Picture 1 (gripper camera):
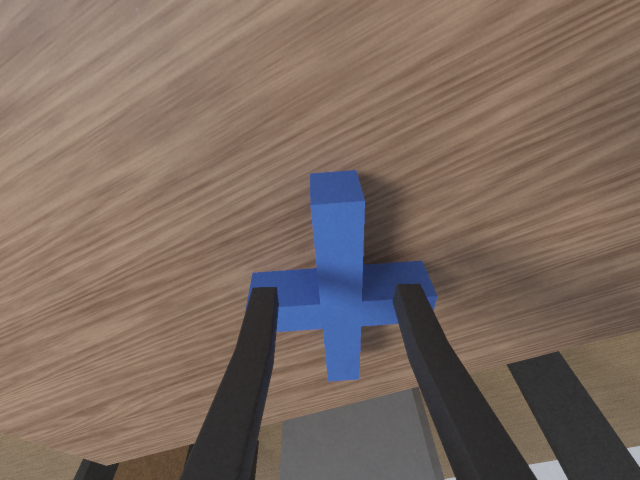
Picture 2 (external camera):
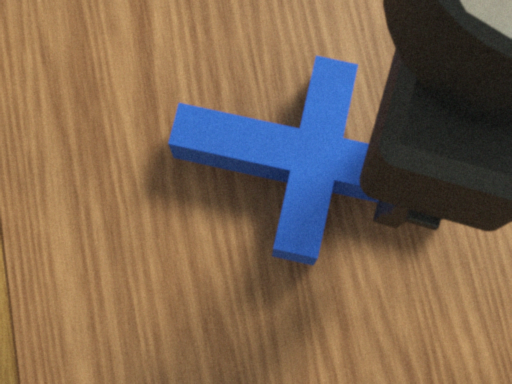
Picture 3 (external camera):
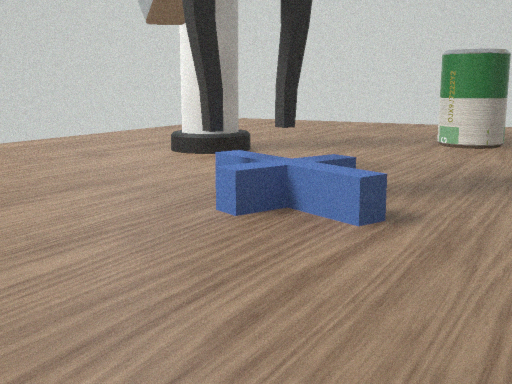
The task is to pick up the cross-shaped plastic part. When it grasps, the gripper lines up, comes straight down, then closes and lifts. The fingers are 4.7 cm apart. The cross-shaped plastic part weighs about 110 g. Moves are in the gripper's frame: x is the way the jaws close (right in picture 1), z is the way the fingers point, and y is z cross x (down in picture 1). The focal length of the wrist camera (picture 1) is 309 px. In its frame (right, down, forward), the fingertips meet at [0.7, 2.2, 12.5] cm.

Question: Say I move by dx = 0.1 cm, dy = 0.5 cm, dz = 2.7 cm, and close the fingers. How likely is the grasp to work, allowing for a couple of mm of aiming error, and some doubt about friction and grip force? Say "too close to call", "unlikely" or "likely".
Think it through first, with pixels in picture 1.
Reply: Open fingertips: [285, 259] and [383, 257]
Their height above the table: 1.8 cm
Way in: clear.
The fingers overlap it by 0.9 cm from their tips.
Width at the pads: 2.1 cm
Once gripped, the pads press on it about 5° from head-on.
Weight: about 110 g
Center of mass: [339, 296], 3.3 cm horizontally from the middle of where it's gripped
The pads can hold that.
Answer: likely

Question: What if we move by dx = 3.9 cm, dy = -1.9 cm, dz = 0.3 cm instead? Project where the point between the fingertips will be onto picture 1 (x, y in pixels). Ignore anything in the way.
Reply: [440, 253]

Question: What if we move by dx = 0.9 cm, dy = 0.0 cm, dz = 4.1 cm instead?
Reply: [347, 233]

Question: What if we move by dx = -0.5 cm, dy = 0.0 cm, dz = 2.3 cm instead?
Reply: [322, 256]

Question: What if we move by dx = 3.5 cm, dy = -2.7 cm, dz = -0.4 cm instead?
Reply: [442, 249]

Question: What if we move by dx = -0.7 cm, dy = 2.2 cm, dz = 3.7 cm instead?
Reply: [316, 270]

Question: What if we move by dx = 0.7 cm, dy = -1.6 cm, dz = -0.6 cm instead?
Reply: [357, 276]
